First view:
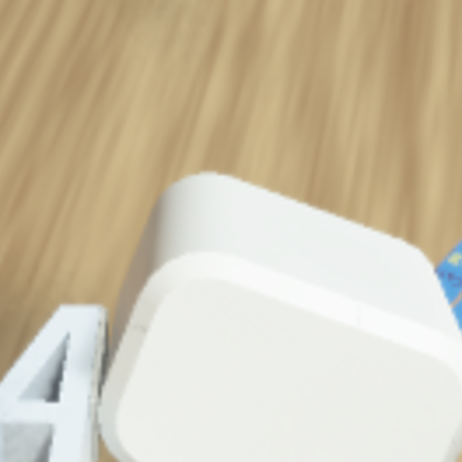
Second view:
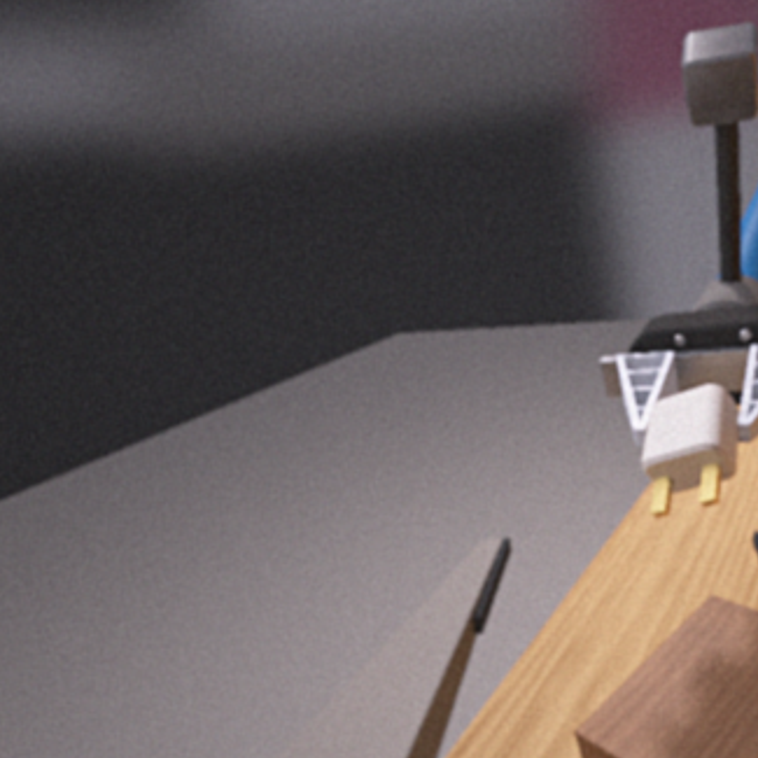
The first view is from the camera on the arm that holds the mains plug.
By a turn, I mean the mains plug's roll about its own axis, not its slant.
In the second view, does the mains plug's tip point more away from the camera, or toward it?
Toward

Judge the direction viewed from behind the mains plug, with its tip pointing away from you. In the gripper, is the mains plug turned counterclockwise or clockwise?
Clockwise
